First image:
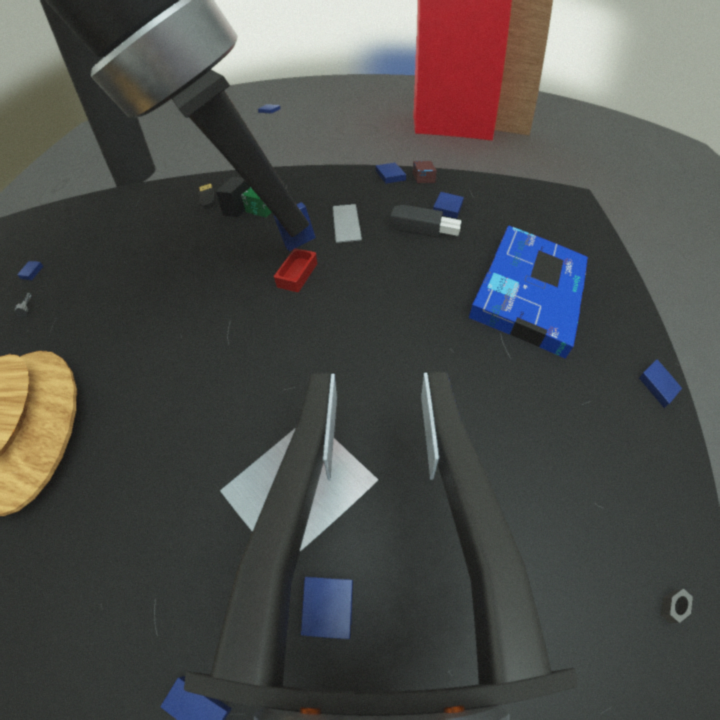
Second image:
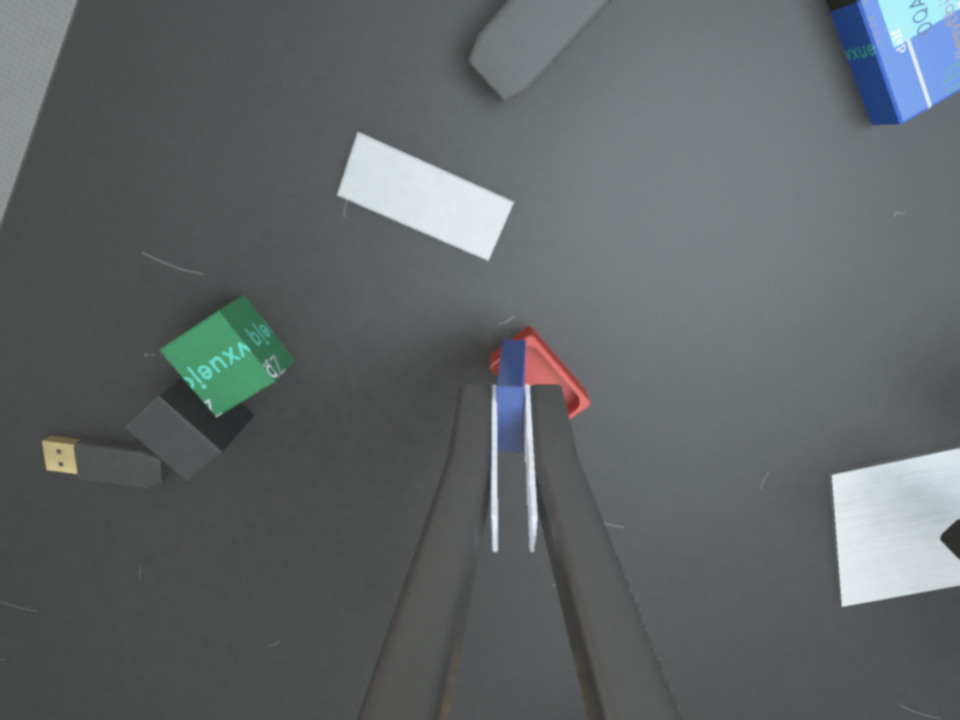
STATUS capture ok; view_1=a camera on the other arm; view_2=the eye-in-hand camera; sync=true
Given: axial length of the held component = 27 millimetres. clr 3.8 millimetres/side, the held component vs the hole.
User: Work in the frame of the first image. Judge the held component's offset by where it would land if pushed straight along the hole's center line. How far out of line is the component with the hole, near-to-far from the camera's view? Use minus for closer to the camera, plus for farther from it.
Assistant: +11 mm

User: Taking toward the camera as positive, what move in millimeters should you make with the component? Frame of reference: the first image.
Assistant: 11 mm

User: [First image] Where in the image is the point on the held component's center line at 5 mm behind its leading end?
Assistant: x=298, y=236

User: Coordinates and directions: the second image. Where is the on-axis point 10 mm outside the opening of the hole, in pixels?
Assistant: x=542, y=399

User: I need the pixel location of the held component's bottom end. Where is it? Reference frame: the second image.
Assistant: x=514, y=370

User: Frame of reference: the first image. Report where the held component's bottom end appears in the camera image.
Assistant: x=300, y=242

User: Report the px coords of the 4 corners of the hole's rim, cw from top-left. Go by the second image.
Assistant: x=495, y=368, x=530, y=340, x=585, y=403, x=550, y=428

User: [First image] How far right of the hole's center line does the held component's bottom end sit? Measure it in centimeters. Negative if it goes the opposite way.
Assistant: +0.6

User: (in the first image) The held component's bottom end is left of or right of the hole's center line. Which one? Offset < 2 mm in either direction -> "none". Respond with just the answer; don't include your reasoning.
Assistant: right

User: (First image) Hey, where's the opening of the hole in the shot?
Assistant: x=295, y=264

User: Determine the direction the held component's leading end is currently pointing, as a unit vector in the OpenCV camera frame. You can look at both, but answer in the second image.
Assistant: [0.10, -0.47, 0.88]

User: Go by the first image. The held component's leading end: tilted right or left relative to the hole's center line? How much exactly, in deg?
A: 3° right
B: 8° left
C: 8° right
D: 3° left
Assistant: C

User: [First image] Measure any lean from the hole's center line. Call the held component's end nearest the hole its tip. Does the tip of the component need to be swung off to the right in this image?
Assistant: No.

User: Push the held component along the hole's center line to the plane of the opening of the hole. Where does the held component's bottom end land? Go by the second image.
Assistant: x=513, y=359

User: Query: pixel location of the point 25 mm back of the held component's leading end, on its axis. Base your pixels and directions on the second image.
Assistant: x=510, y=416

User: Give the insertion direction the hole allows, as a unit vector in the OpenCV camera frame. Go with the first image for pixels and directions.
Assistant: [0.03, 0.57, 0.82]

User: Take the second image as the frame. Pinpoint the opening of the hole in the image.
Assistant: x=540, y=386

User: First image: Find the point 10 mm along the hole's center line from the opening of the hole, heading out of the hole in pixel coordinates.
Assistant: x=293, y=252

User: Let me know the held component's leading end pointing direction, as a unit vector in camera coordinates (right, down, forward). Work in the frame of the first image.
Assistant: [0.18, 0.56, 0.81]

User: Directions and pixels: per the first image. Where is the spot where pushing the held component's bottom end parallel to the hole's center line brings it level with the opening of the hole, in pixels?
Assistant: x=302, y=252

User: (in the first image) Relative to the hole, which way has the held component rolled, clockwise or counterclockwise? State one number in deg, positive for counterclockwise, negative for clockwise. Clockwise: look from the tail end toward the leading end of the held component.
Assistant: -39

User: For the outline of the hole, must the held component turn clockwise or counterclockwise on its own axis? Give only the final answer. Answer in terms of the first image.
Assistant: counterclockwise

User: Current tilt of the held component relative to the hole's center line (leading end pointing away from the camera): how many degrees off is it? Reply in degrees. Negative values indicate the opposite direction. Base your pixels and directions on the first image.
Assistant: -2
